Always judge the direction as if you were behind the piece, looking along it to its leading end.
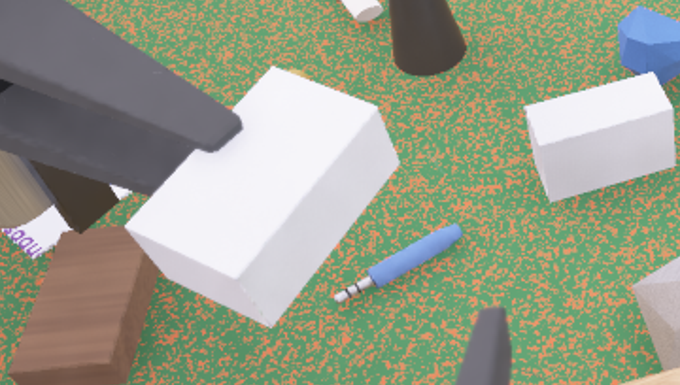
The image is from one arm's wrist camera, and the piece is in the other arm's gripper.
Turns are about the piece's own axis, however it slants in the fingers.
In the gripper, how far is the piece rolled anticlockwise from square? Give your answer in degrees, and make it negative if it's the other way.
-6
